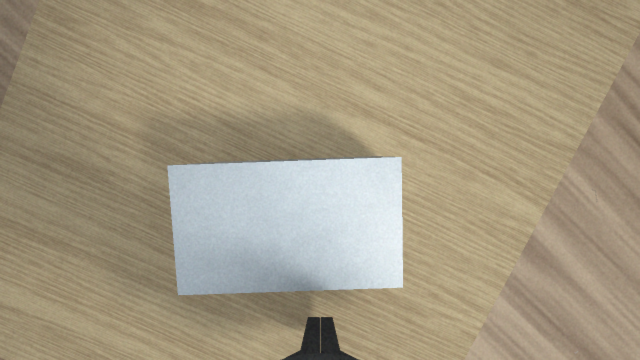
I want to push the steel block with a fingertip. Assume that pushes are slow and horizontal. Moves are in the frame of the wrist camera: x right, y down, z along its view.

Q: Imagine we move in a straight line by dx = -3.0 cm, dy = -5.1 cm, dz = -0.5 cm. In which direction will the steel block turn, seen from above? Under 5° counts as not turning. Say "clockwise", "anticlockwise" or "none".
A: clockwise

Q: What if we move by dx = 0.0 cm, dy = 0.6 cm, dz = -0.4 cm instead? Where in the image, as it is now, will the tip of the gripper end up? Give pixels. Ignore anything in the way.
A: (320, 356)

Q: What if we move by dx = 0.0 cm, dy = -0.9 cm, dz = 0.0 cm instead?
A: (320, 319)
